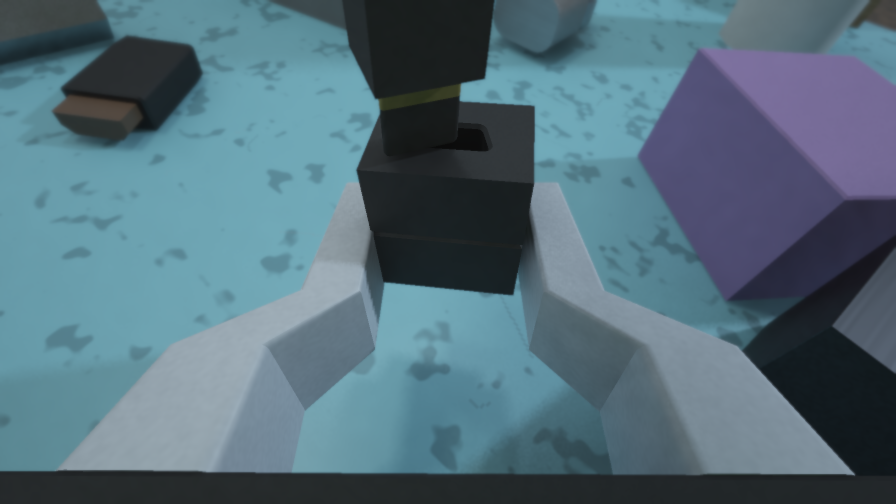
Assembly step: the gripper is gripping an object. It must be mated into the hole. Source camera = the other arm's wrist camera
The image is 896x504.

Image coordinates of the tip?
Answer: (416, 138)
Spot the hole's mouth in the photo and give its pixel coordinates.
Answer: (452, 135)
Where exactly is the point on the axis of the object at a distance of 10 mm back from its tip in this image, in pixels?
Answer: (414, 60)
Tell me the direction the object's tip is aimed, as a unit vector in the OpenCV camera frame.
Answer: [-0.04, 0.60, 0.80]
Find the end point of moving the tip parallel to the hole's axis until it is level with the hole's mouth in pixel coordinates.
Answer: (417, 145)
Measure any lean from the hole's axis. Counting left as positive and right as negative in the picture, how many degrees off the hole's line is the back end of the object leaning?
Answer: -3°
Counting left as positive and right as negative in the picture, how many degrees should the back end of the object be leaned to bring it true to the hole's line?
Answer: 3°
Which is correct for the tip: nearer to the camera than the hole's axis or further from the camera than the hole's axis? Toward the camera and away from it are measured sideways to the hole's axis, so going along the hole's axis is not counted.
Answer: Nearer
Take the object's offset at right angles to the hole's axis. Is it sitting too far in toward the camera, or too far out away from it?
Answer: Too far in toward the camera
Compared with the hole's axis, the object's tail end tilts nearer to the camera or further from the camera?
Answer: Nearer
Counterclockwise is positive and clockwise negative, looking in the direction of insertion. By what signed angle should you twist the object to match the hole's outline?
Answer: -29°
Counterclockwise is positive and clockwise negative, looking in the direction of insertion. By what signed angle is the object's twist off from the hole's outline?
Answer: +29°
